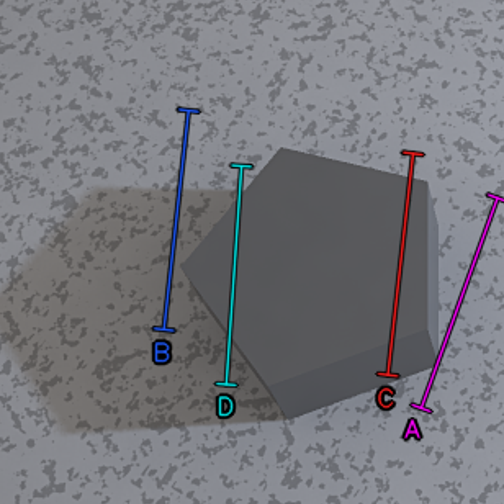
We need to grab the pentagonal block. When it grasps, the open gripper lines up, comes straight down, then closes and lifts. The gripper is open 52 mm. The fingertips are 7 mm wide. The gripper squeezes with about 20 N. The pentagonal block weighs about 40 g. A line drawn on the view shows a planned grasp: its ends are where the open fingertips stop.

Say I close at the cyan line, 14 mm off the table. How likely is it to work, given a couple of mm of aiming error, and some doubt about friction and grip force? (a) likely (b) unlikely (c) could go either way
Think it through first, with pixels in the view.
Open fingertips: (241, 166) and (226, 384)
Way in: clear.
The fingers overlap it by 8 mm from their tips.
They meet a corner or a slope.
That's too steep for friction to hold.
Answer: b
